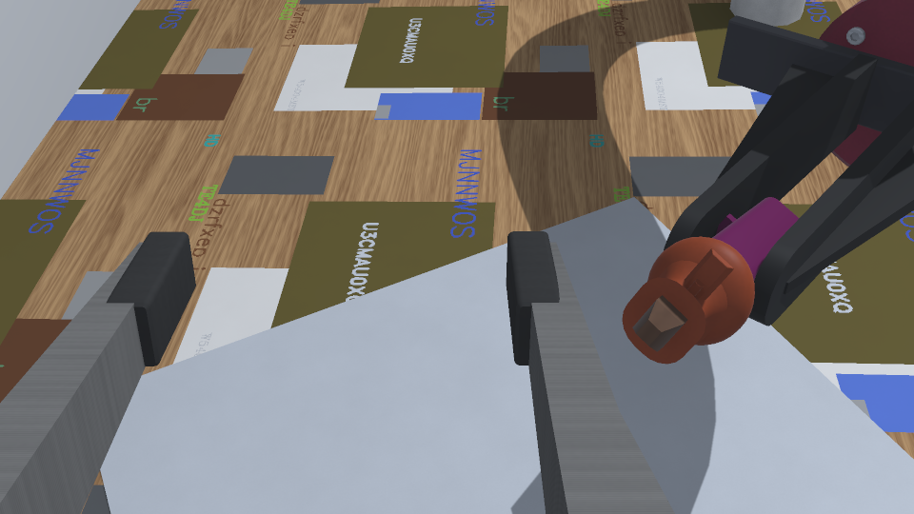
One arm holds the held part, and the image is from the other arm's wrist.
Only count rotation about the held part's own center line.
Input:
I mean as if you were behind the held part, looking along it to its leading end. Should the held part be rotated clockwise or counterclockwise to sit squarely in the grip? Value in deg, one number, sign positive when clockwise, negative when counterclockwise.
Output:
+22
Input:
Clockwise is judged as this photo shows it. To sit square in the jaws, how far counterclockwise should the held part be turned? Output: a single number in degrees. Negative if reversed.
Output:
+22
